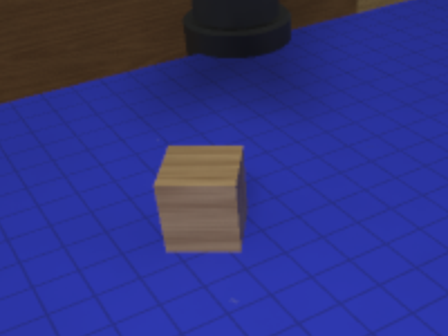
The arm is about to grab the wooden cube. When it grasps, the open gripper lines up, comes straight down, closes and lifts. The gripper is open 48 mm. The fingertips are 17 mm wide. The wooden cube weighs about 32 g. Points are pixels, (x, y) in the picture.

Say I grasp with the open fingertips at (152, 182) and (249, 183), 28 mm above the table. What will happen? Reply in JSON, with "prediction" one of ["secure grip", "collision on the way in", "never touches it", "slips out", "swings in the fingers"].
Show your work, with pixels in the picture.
Way in: clear.
The fingers overlap it by 10 mm from their tips.
Width at the pads: 37 mm
Once gripped, the pads press on it head-on.
Weight: about 32 g
Center of mass: (204, 198), 1 mm horizontally from the middle of where it's gripped
The pads can hold that.
Answer: {"prediction": "secure grip"}
